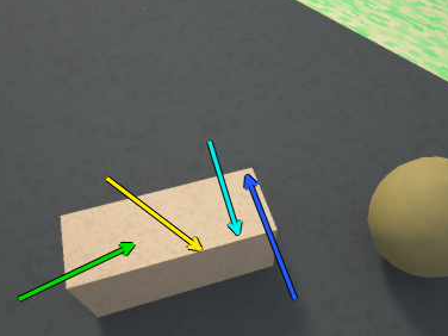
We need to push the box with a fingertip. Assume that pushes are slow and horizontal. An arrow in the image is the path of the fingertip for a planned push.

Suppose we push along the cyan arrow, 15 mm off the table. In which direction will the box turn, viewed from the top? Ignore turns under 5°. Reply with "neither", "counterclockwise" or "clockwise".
clockwise
